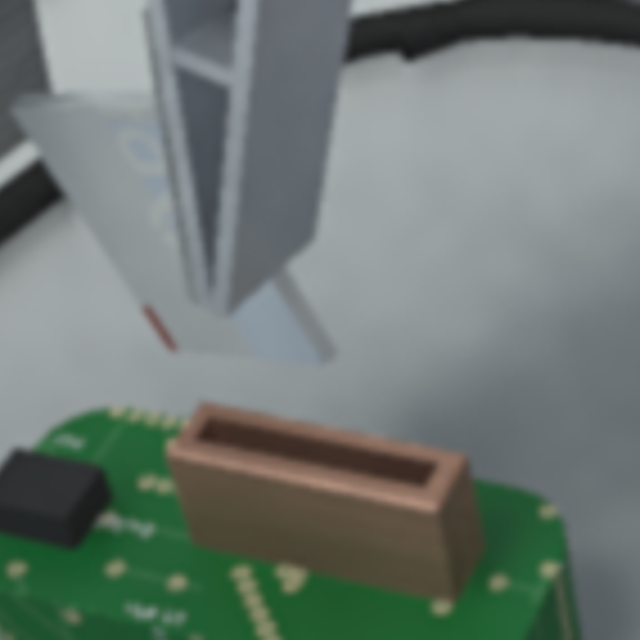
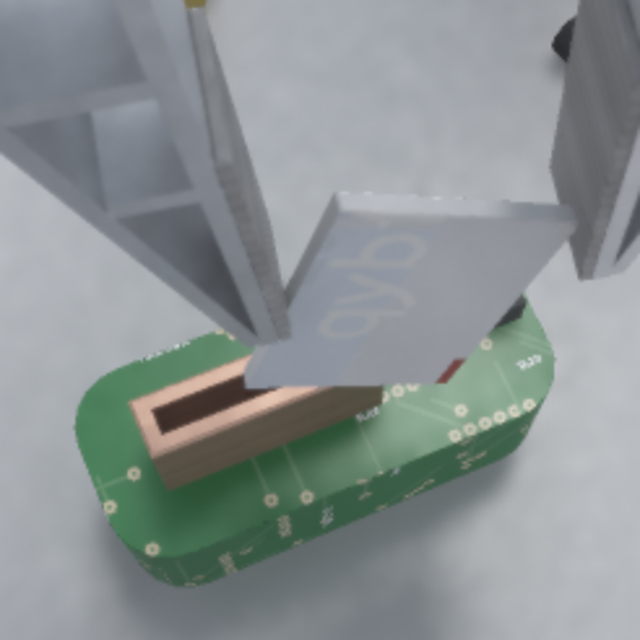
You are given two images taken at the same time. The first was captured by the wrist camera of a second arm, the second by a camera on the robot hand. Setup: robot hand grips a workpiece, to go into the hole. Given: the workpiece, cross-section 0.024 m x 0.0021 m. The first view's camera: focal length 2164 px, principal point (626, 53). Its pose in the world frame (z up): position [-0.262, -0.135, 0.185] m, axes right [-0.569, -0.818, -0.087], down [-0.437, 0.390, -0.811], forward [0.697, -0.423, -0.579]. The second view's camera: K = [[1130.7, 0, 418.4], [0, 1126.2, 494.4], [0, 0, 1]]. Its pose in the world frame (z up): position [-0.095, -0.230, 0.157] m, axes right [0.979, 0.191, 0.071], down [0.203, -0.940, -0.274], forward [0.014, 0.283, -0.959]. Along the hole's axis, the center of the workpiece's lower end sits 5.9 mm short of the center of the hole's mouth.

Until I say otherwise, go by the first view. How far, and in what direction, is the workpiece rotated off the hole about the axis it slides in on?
13 degrees clockwise

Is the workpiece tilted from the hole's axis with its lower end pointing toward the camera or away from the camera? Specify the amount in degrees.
toward, 12°

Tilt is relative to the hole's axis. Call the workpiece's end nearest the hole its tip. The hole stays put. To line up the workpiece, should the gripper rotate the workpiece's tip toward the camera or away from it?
Rotate the tip 12° away from the camera.

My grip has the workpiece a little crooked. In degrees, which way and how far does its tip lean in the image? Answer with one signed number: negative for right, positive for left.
-16°

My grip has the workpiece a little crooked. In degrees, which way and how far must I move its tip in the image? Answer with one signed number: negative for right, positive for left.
16°

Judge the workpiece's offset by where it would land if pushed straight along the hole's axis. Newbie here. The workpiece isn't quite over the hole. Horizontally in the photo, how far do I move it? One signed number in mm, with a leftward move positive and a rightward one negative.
-3.6 mm

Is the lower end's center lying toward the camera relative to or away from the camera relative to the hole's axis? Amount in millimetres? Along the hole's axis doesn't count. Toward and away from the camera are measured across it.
away, 9.9 mm

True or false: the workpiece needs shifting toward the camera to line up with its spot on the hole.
True
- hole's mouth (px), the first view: (314, 451)
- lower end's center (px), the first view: (251, 352)
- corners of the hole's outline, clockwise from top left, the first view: (209, 415), (440, 462), (425, 488), (192, 440)
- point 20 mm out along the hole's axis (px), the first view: (277, 300)
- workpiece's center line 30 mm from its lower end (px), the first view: (99, 114)
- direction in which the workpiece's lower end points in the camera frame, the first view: [0.40, 0.81, 0.44]
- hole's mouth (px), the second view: (258, 382)
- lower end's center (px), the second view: (347, 378)
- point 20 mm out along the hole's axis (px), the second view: (245, 308)
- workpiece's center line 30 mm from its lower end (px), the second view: (455, 220)
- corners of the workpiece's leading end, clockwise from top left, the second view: (242, 372), (441, 368), (445, 384), (246, 389)
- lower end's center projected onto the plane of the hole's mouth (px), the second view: (347, 397)
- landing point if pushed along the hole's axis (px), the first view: (262, 394)
